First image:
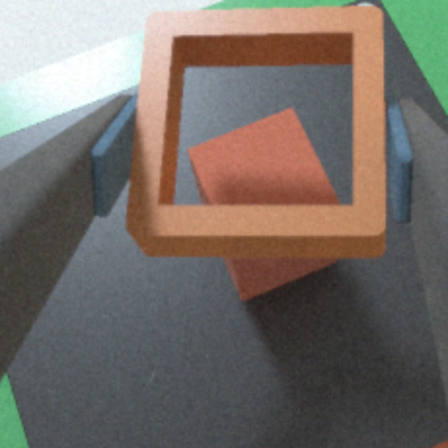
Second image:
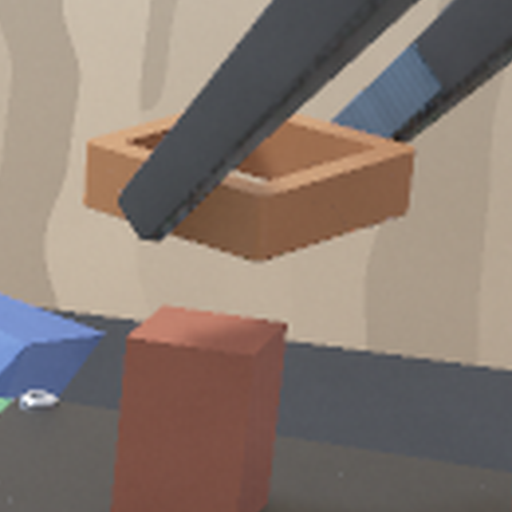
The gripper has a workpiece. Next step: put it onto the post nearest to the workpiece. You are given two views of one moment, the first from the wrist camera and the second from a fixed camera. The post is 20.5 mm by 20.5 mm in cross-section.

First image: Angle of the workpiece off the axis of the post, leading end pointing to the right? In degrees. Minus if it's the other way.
4

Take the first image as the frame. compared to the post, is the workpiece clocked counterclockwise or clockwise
clockwise

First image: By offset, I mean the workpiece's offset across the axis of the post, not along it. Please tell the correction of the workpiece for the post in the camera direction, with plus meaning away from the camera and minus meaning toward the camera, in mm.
+3.7 mm

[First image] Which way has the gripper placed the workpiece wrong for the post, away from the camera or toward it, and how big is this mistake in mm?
Toward the camera, 3.7 mm.
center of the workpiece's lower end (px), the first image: (266, 144)
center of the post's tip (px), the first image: (262, 176)
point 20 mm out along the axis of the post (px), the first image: (256, 125)
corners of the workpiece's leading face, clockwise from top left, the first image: (160, 44), (382, 39), (386, 258), (140, 257)
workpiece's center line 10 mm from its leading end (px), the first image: (258, 117)
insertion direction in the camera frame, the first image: [0.05, 0.46, 0.89]
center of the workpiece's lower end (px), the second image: (244, 209)
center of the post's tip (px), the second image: (207, 329)
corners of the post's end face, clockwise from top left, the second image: (126, 336), (163, 305), (287, 322), (254, 355)
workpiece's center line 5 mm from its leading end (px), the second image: (247, 178)
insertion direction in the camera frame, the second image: [-0.01, 0.92, 0.38]
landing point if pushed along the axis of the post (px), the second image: (231, 333)
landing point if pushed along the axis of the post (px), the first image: (271, 194)

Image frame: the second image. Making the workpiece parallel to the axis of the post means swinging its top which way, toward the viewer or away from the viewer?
away

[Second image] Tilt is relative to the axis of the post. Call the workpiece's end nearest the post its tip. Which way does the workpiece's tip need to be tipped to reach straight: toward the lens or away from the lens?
Toward the lens, by 4°.

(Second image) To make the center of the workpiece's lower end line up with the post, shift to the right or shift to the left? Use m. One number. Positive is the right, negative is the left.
-0.0038

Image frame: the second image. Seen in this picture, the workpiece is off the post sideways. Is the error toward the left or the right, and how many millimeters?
Toward the right, 3.8 mm
